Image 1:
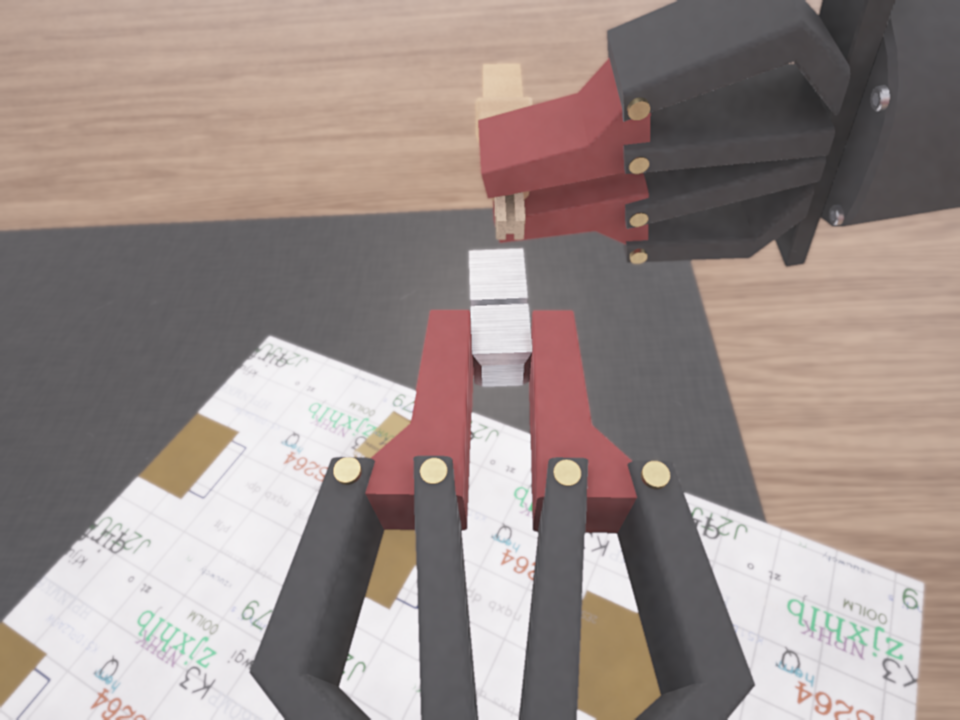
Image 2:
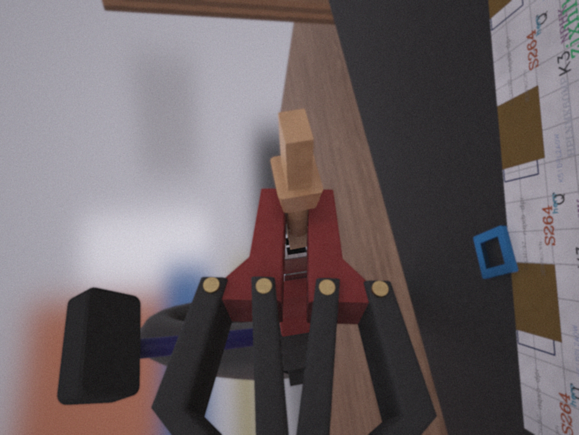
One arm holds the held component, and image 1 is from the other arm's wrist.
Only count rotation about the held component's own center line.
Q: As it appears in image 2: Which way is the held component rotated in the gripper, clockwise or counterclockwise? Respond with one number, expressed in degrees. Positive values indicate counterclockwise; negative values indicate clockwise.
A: 12

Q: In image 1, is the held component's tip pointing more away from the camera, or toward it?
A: Toward

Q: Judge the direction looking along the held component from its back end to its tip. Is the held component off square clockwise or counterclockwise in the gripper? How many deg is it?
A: 12° counterclockwise
